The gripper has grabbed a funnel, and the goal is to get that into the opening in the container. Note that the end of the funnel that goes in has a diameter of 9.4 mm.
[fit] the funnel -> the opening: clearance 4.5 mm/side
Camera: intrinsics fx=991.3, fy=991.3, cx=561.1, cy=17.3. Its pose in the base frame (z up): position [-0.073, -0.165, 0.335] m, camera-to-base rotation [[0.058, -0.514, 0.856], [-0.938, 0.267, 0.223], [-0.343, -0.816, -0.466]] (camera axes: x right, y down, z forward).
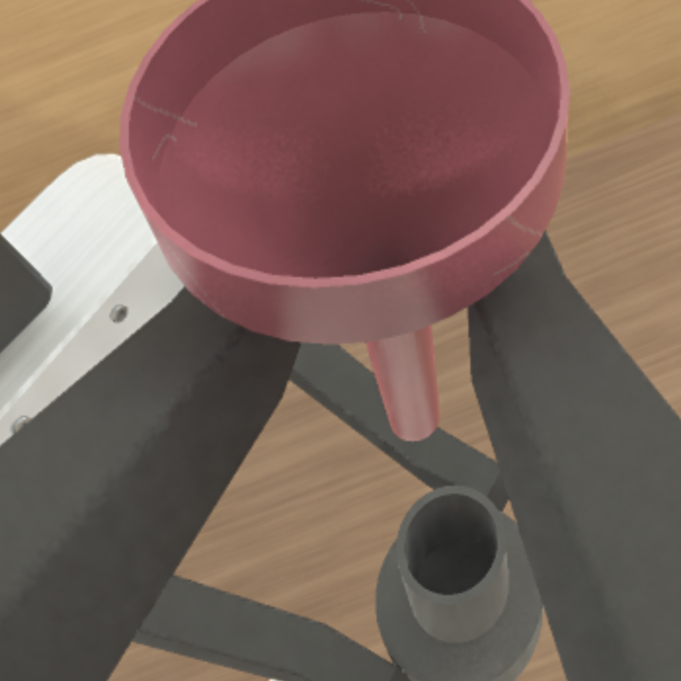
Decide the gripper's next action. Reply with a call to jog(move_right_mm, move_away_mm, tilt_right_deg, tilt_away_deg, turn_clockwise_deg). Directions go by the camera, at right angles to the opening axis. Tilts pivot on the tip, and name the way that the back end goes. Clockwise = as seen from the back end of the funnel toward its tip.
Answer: jog(1.9, 0.8, 0, 0, 0)
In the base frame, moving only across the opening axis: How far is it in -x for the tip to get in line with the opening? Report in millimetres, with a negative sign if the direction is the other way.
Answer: -1.3
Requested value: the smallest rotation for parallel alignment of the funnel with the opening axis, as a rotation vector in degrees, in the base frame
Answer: [0, 0, 0]
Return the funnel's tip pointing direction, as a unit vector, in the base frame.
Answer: [0.25, 0.37, -0.89]
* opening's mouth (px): x=451, y=542
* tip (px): x=414, y=416
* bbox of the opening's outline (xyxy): [404, 493, 497, 595]
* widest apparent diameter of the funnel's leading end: 52 px
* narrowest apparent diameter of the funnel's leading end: 47 px
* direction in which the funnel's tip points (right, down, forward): [-0.02, 0.70, 0.72]
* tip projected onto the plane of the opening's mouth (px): x=442, y=549
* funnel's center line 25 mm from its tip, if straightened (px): x=399, y=338
